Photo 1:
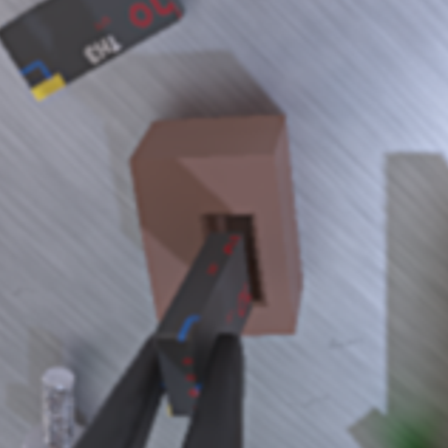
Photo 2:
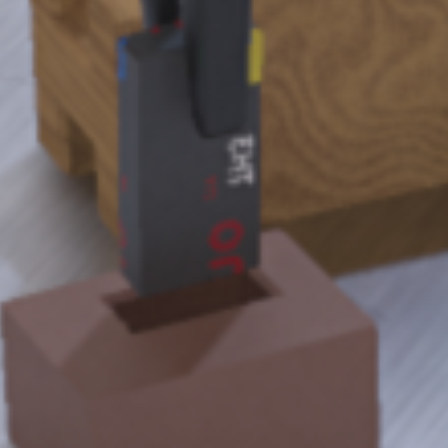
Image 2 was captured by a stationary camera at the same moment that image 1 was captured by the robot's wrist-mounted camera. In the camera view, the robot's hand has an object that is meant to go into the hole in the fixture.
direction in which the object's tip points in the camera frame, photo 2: [0.03, 0.89, 0.46]
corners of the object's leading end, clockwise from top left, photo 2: (124, 276), (237, 246), (255, 268), (142, 298)
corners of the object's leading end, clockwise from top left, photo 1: (213, 233), (240, 233), (249, 305), (223, 304)
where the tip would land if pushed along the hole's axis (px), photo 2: (191, 295)

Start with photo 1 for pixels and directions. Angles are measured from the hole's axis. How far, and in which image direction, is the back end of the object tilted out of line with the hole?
5° to the left

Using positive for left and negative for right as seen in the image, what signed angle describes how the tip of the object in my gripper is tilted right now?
-5°
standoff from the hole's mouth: 3.6 mm
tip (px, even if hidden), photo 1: (231, 270)

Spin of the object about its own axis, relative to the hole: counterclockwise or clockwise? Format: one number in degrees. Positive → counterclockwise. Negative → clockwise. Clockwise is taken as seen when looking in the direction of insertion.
0
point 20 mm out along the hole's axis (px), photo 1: (218, 311)
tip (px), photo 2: (190, 272)
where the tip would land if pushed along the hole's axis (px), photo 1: (234, 261)
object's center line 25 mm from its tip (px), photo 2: (189, 119)
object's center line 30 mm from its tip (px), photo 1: (192, 350)
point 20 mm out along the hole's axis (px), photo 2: (185, 168)
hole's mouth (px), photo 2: (191, 295)
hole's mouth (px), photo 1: (234, 261)

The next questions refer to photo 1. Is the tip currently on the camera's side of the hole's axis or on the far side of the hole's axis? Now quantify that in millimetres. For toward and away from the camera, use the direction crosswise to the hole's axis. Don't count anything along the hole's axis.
0.0 mm

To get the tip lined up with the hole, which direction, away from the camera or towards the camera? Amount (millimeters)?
0.0 mm
